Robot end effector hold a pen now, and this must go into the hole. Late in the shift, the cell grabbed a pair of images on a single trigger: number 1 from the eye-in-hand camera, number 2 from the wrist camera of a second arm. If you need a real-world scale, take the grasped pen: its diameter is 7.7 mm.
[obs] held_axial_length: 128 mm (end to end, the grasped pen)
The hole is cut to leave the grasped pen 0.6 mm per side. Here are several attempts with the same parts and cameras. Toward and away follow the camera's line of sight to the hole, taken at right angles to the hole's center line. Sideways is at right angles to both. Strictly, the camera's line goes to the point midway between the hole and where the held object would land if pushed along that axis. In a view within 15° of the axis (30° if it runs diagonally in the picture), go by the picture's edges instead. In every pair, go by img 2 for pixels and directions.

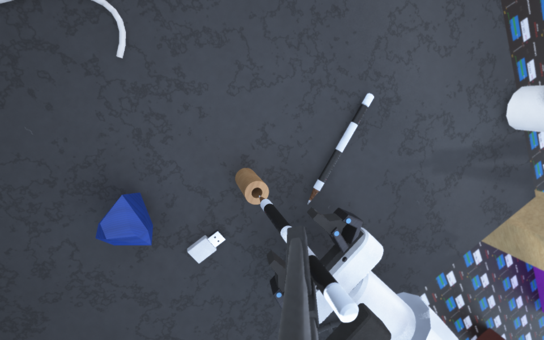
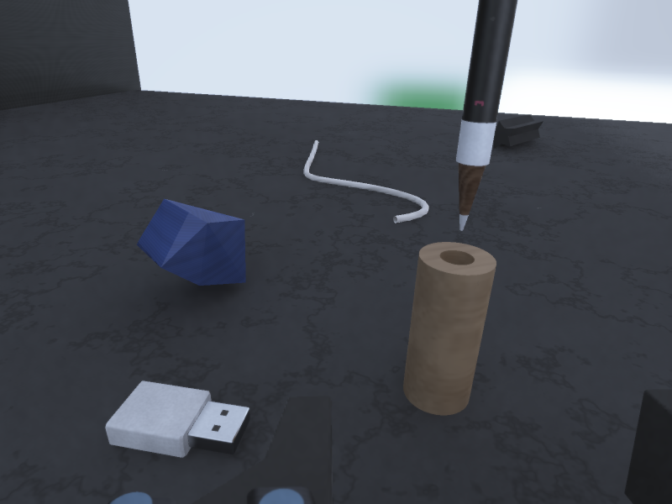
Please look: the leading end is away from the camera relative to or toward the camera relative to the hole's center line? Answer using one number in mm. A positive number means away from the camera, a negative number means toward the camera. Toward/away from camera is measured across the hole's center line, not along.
0.0
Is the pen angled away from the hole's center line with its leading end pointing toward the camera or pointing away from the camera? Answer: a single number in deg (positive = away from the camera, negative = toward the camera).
0
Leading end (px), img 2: (461, 230)
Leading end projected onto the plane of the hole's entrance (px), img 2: (457, 257)
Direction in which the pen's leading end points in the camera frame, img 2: [-0.03, 0.90, 0.43]

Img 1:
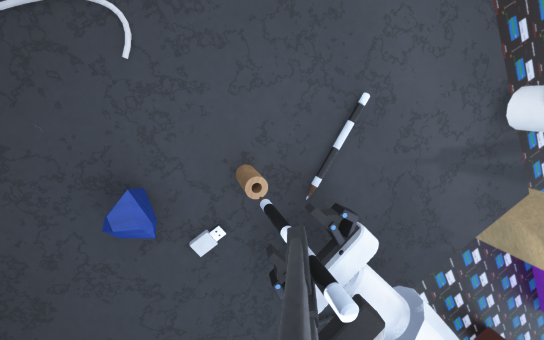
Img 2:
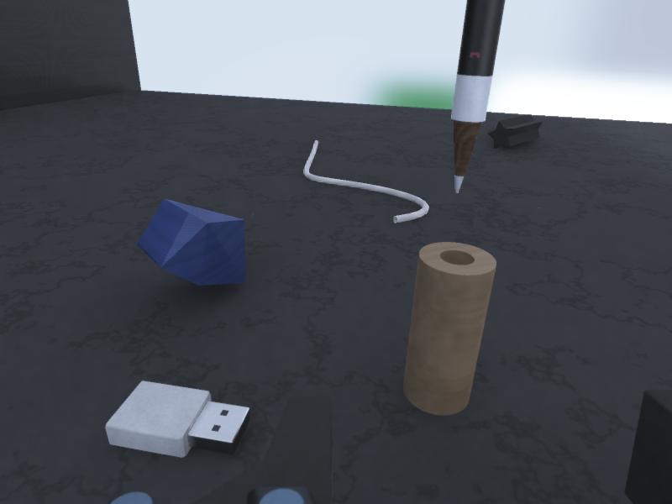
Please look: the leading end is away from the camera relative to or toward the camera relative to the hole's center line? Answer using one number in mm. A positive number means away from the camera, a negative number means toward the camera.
+0.3
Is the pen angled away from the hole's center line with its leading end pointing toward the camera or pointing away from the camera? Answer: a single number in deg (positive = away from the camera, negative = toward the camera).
0
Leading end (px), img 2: (456, 192)
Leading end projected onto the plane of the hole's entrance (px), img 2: (447, 255)
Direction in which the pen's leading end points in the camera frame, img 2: [-0.03, 0.90, 0.43]

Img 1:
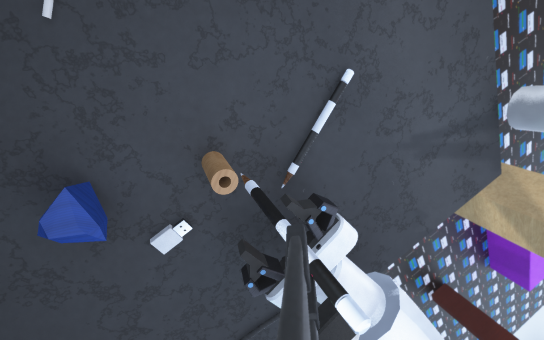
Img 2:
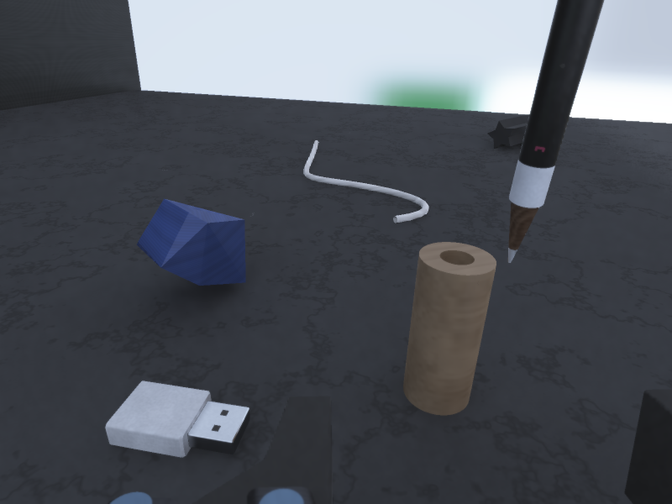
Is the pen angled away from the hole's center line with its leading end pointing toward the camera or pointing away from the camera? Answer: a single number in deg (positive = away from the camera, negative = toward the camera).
+9
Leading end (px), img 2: (509, 262)
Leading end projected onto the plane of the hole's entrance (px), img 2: (508, 265)
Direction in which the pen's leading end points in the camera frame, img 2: [-0.01, 0.83, 0.56]

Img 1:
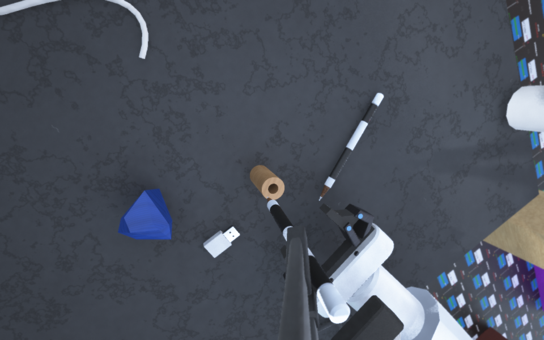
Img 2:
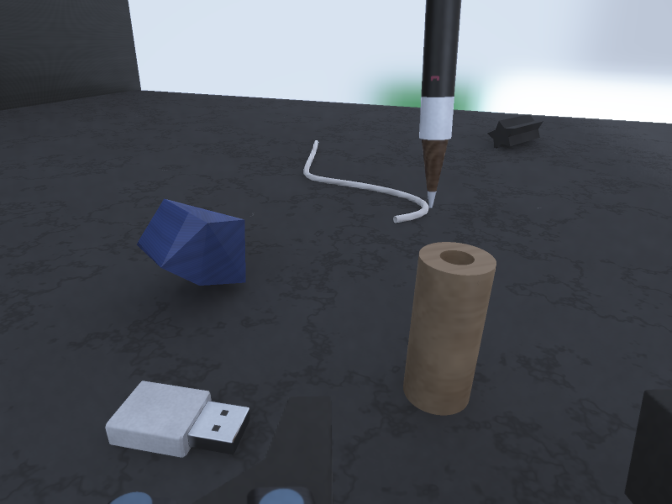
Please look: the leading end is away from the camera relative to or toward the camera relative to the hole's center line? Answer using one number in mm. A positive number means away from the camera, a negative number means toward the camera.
+2.1
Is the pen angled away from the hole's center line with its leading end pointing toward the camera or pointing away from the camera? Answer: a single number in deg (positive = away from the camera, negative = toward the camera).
-3
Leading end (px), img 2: (430, 207)
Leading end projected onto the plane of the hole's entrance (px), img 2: (425, 249)
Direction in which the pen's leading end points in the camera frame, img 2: [0.02, 0.93, 0.37]

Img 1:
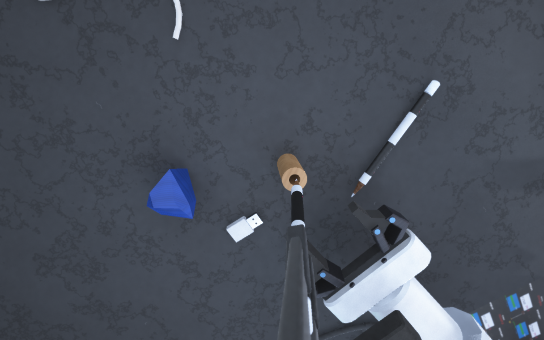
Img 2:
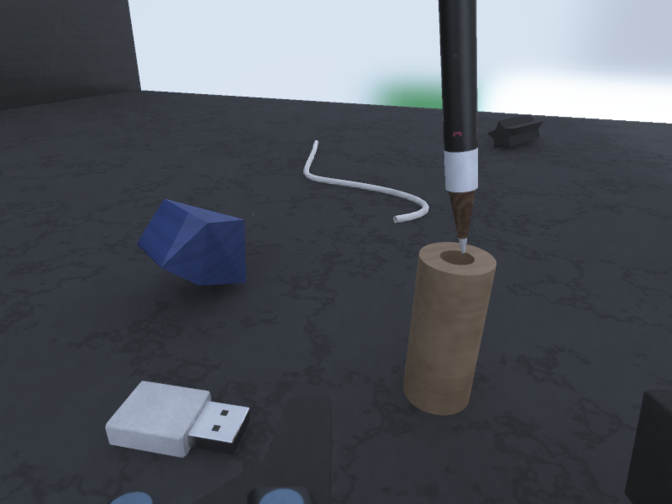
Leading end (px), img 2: (463, 252)
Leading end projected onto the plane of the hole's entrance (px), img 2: (462, 257)
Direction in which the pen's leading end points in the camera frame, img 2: [0.13, 0.90, 0.40]

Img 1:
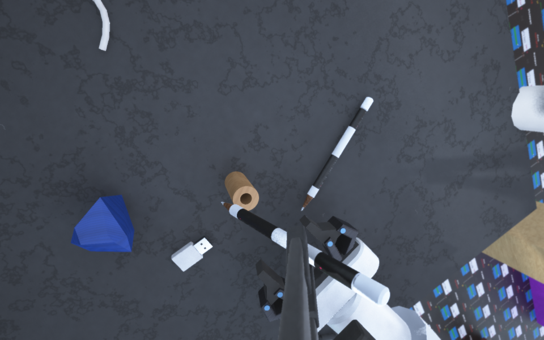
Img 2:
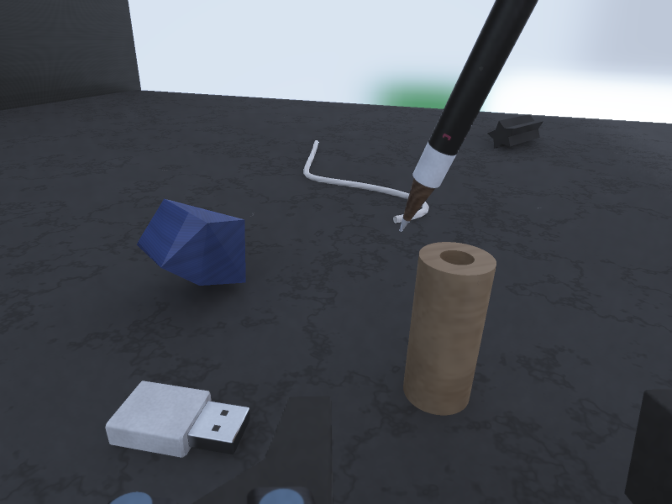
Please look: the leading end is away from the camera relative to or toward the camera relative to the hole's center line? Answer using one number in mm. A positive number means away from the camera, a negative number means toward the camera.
+8.9
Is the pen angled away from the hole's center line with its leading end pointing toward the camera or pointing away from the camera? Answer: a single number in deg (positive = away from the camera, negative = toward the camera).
+11
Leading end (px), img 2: (400, 230)
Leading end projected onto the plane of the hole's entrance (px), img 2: (399, 237)
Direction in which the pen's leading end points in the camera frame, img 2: [-0.29, 0.73, 0.62]
